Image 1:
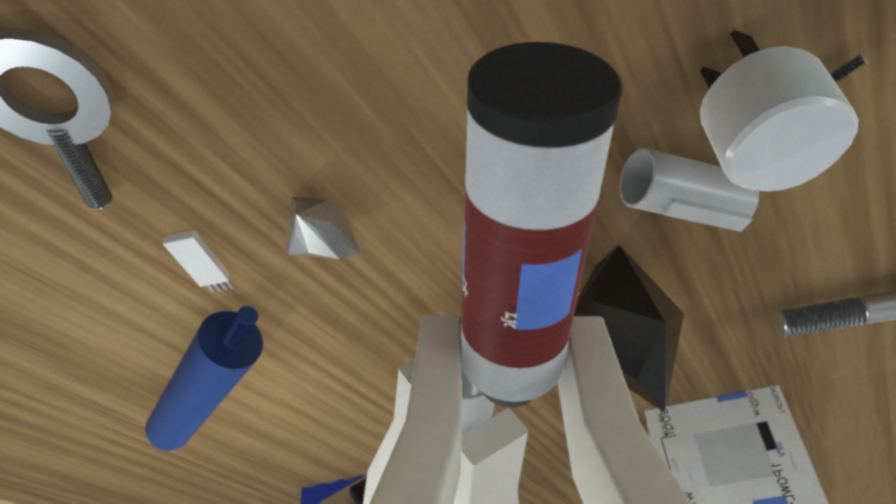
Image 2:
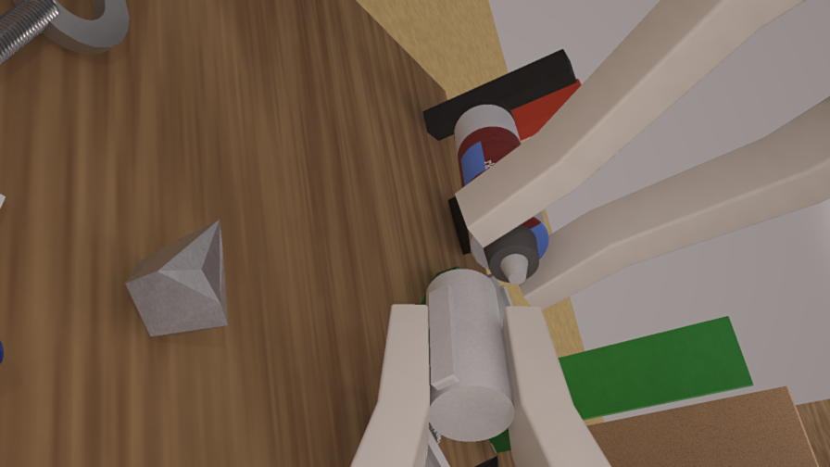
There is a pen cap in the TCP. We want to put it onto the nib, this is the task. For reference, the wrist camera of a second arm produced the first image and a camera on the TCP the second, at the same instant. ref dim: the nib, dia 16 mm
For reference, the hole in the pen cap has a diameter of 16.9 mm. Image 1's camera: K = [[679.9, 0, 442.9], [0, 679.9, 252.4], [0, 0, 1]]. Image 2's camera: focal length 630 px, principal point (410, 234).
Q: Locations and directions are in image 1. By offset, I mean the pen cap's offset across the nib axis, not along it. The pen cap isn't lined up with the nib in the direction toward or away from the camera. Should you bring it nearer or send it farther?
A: Nearer
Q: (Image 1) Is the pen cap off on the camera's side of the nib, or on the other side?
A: the other side
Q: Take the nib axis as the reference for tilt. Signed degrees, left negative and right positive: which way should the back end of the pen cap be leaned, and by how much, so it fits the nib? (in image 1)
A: +4°
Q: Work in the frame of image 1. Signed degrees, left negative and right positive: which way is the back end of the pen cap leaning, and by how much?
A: -4°
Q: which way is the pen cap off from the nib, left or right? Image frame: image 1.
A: left
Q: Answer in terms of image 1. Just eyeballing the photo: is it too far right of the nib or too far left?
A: It's too far left.
